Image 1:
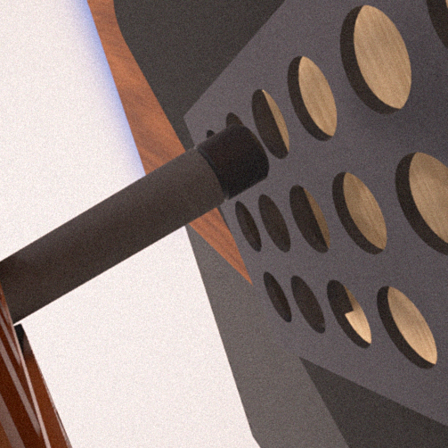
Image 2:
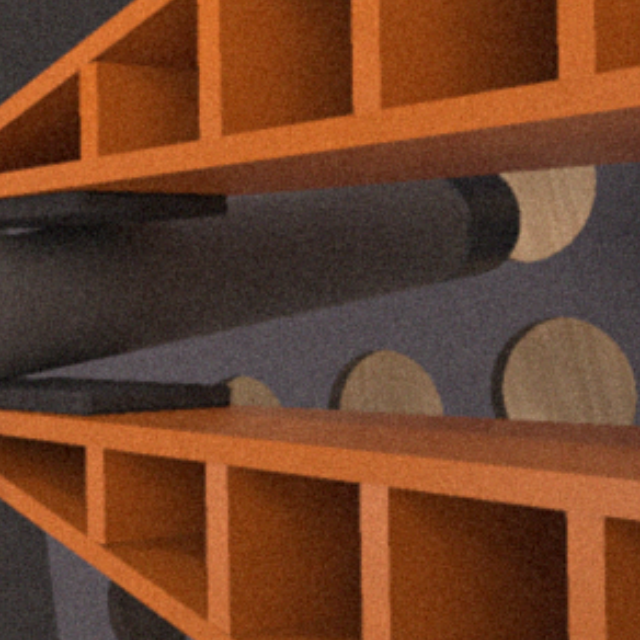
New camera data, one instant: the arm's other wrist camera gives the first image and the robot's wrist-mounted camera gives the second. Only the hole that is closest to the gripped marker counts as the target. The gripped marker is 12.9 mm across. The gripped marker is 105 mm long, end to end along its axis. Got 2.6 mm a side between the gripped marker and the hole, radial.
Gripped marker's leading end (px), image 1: (253, 148)
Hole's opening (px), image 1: (310, 99)
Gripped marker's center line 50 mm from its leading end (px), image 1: (38, 274)
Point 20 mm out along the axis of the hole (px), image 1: (217, 138)
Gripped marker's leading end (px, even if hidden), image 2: (473, 217)
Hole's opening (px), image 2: (522, 187)
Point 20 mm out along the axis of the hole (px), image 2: (413, 182)
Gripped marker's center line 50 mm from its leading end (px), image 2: (150, 279)
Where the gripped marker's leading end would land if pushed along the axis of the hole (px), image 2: (556, 219)
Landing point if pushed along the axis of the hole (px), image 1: (327, 117)
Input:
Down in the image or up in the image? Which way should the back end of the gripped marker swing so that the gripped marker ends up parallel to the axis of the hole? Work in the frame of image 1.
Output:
Up
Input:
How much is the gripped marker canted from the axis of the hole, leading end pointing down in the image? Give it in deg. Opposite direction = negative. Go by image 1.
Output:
-8
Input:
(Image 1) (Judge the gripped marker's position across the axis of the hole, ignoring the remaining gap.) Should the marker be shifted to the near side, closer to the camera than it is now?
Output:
No
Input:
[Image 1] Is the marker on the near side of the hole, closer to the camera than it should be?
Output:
Yes
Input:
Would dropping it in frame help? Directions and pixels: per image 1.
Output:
No
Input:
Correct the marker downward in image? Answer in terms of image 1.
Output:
No
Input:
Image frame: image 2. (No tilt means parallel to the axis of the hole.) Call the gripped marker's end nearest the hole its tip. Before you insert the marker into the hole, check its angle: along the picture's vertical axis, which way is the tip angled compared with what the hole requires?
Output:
Up
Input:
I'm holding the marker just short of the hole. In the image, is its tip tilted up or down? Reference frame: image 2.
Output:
Up
